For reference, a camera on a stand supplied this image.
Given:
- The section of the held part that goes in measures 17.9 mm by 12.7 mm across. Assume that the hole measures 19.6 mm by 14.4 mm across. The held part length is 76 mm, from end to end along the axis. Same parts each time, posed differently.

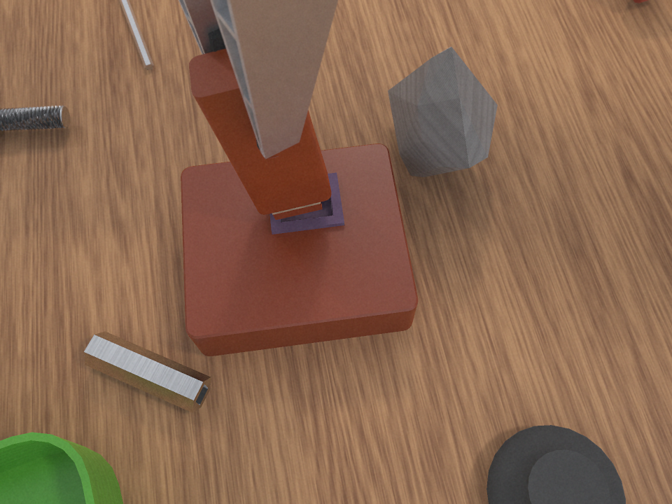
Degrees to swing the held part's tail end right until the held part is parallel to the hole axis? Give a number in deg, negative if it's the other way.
7.1
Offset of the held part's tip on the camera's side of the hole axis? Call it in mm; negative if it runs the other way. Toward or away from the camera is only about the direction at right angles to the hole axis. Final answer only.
0
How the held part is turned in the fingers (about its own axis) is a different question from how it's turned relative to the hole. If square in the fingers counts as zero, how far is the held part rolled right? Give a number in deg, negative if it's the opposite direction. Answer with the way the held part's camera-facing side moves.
-22.0

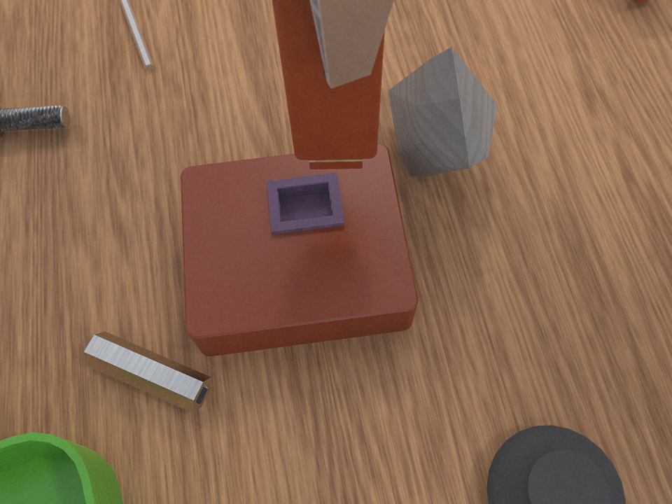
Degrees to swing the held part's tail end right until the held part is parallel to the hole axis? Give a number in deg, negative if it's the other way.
0.0
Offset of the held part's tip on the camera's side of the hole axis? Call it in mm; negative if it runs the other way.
-4
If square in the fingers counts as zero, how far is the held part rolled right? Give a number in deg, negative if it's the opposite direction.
-23.1

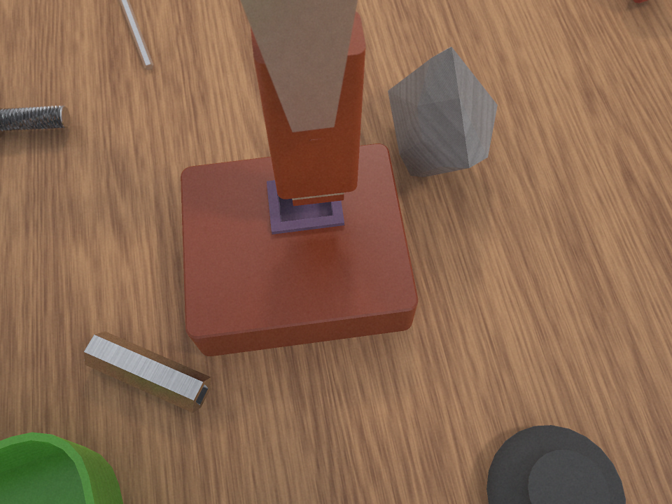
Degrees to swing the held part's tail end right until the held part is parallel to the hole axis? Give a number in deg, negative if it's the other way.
-1.1
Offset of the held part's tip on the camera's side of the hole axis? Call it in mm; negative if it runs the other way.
3
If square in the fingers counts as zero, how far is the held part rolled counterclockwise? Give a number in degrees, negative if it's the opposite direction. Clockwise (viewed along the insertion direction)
0.0

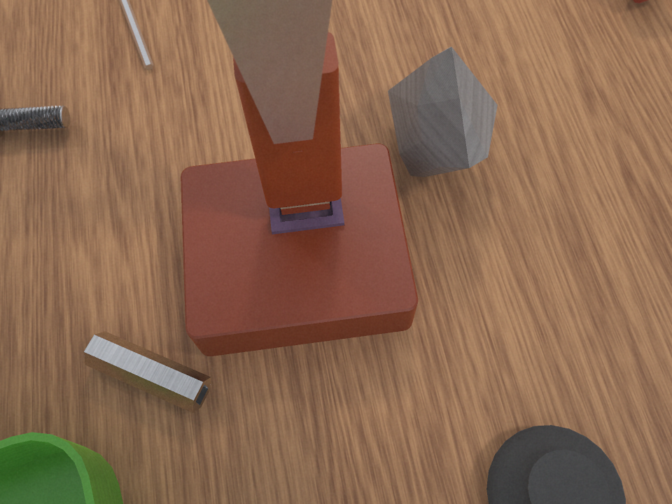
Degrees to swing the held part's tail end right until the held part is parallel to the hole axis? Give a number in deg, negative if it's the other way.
0.0
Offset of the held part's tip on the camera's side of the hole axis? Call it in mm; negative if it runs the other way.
0
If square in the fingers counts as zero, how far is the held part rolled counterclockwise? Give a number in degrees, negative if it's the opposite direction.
0.0

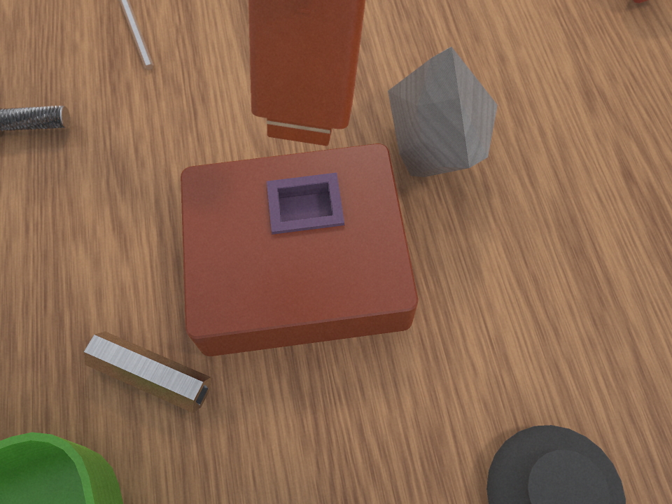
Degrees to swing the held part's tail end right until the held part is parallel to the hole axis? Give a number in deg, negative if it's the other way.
-7.8
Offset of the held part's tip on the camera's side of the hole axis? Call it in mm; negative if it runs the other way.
7

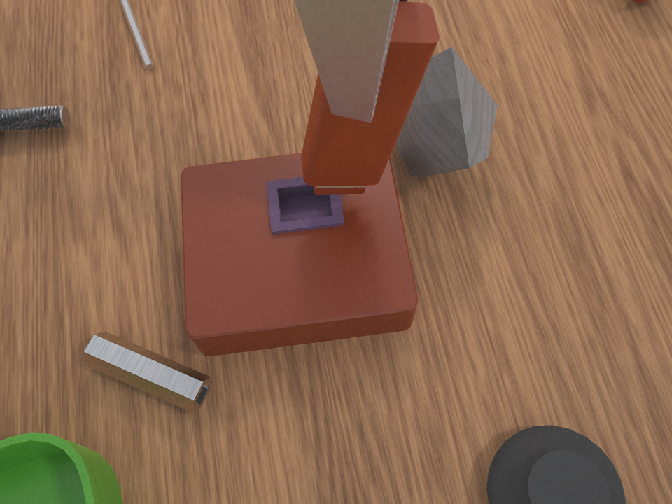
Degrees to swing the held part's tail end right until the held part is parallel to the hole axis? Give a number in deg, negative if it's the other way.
-10.9
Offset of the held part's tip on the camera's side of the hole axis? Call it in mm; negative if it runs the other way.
-2
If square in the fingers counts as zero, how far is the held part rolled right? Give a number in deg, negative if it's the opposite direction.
23.1
